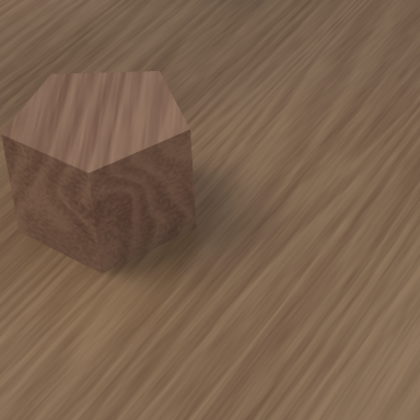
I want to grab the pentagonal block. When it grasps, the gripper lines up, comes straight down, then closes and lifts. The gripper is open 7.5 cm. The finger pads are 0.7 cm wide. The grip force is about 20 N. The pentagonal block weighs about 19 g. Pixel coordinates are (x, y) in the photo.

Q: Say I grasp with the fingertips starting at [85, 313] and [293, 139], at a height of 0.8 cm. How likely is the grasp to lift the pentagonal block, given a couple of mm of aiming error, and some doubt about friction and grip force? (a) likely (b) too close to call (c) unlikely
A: c
